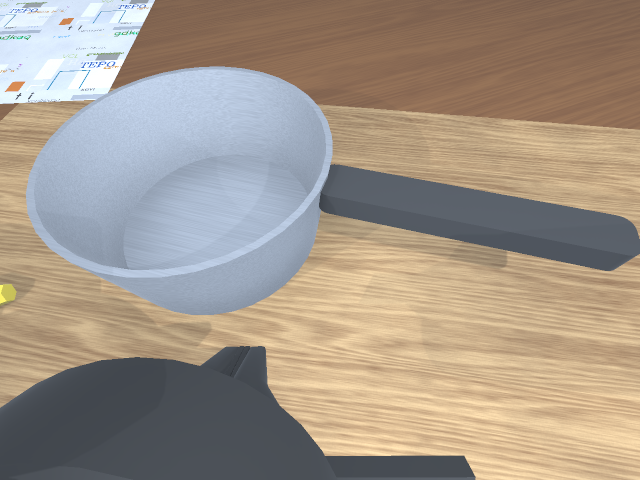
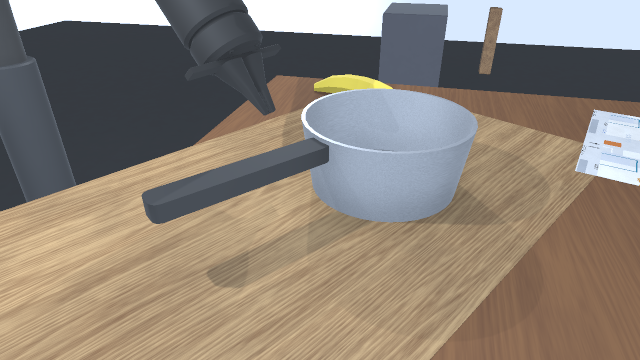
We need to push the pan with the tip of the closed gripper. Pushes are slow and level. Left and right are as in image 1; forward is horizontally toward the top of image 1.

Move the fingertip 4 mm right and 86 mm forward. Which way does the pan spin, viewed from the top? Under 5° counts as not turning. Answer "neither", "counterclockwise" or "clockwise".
counterclockwise
